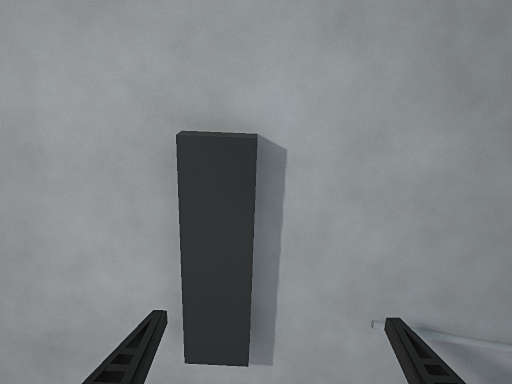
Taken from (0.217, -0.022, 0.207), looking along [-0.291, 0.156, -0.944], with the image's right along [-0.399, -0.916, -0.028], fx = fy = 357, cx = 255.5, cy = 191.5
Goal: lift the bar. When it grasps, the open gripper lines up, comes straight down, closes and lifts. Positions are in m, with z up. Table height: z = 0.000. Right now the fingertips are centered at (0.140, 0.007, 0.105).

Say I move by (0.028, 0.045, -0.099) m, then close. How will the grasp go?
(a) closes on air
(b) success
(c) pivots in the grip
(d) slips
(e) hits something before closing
e

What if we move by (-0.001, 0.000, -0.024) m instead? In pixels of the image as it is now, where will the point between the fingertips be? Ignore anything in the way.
(275, 283)

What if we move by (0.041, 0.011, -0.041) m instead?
(212, 188)

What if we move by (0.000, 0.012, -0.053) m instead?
(249, 255)

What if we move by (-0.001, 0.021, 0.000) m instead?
(221, 339)

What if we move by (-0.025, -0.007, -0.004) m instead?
(318, 356)

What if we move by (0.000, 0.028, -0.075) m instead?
(225, 246)

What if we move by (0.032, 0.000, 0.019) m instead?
(230, 275)

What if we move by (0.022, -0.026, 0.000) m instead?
(324, 239)
